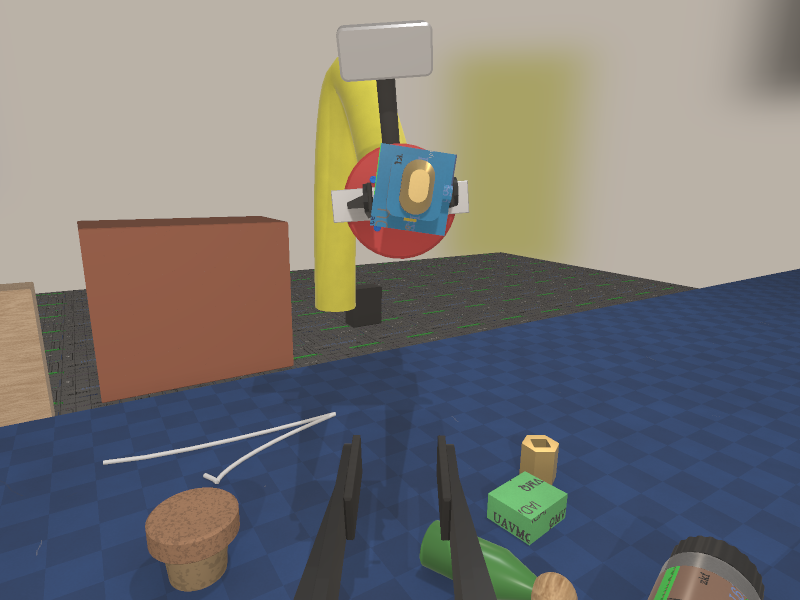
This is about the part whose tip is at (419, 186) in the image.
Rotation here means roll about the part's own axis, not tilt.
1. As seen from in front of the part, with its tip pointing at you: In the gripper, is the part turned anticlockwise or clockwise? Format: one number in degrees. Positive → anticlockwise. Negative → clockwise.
-12
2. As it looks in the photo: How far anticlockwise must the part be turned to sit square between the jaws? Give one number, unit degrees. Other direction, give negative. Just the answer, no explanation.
+12
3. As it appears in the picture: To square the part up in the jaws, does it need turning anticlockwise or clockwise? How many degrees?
12° anticlockwise
